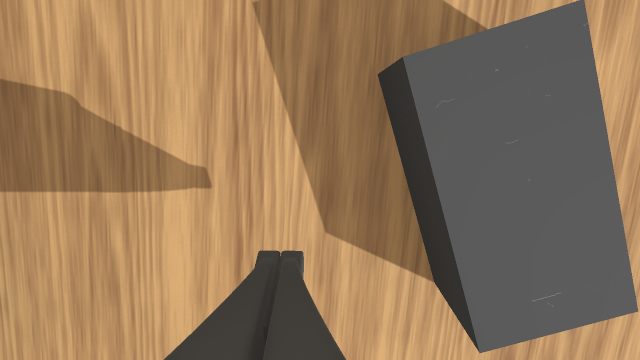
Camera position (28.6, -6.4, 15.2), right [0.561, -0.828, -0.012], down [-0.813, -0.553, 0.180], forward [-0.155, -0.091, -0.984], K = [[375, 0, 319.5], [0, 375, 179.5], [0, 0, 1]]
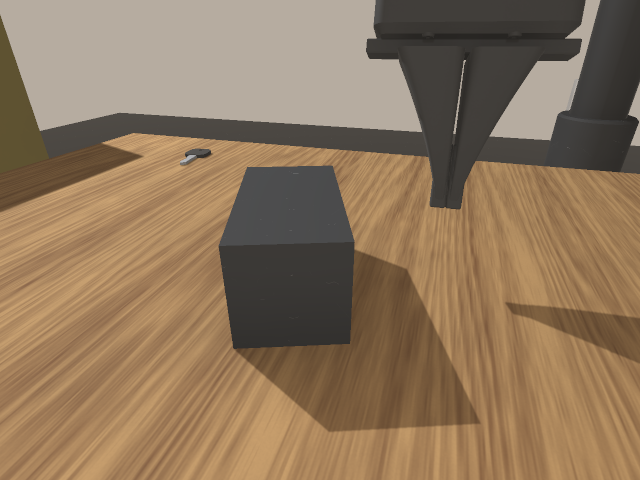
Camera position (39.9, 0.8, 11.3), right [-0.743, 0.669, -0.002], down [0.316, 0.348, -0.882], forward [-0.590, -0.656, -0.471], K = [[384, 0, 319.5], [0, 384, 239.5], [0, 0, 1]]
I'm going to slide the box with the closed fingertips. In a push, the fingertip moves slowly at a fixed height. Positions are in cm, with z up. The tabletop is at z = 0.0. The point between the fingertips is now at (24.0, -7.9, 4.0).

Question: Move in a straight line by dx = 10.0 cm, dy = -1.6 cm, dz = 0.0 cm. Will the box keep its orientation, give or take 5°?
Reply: No

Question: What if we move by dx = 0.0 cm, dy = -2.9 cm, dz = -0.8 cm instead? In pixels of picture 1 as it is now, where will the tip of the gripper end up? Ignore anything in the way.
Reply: (353, 294)

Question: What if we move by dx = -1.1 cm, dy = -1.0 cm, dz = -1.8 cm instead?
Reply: (293, 279)
